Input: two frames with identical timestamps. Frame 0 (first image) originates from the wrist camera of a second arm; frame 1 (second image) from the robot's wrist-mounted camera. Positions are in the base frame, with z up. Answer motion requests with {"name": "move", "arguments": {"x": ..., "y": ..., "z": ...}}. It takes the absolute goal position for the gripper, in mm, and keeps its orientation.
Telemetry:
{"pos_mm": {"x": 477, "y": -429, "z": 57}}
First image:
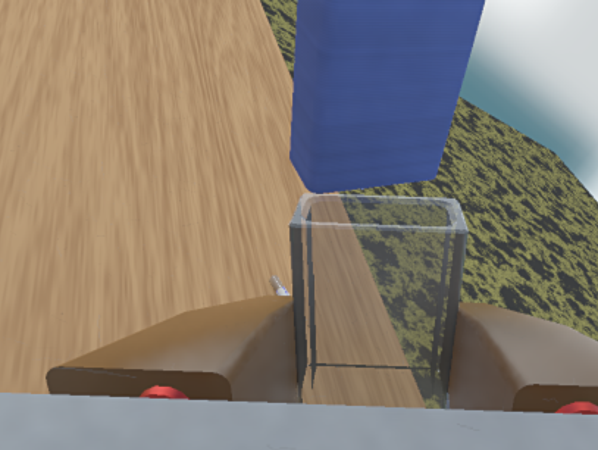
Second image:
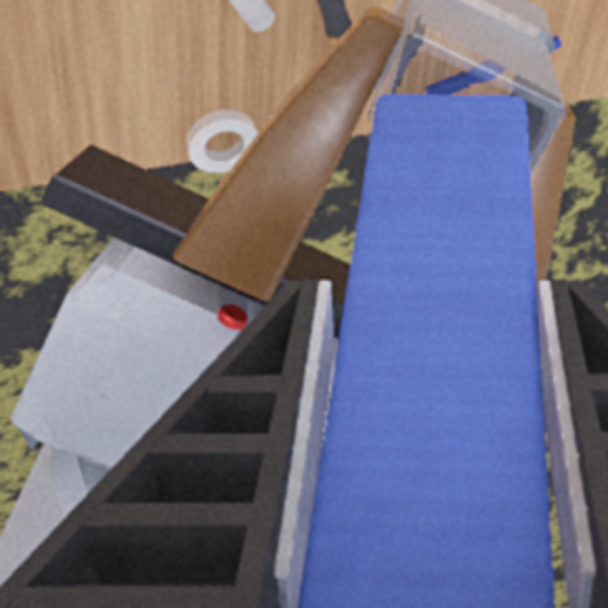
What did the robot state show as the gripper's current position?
{"x": 477, "y": -429, "z": 57}
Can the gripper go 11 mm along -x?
{"name": "move", "arguments": {"x": 466, "y": -429, "z": 57}}
